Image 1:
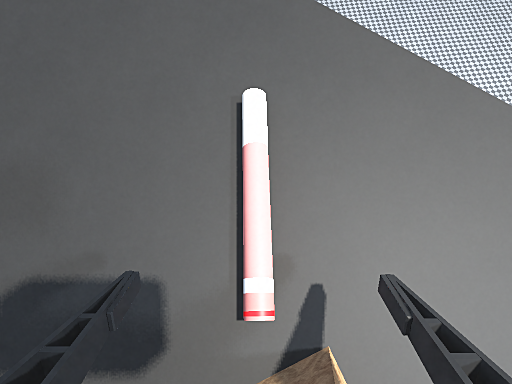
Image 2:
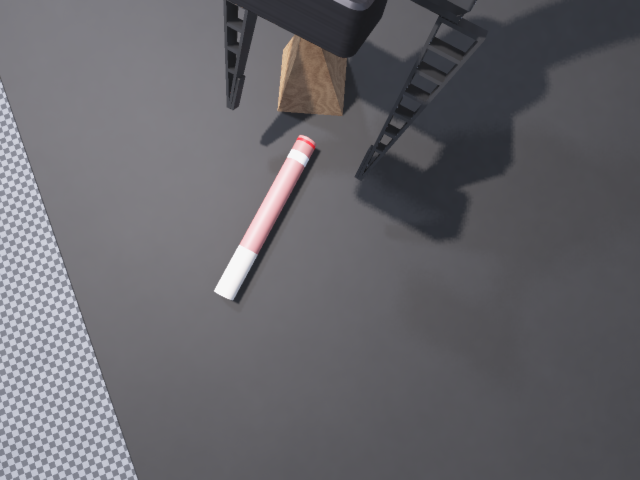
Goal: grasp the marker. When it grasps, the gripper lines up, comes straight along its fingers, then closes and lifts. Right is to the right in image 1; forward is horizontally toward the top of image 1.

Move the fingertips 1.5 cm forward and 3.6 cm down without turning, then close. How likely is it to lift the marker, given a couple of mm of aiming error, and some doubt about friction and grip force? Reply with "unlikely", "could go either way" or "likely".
likely

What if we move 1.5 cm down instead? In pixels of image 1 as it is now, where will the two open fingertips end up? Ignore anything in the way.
(152, 282) and (366, 285)

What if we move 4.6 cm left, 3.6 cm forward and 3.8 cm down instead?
(93, 220) and (264, 222)

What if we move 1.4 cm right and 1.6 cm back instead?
(170, 320) and (419, 324)

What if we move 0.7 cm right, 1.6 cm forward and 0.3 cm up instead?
(159, 239) and (390, 241)

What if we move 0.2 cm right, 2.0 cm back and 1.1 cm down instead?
(148, 329) and (380, 333)

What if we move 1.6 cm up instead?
(125, 275) and (393, 278)

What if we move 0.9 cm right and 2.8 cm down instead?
(178, 284) and (375, 287)
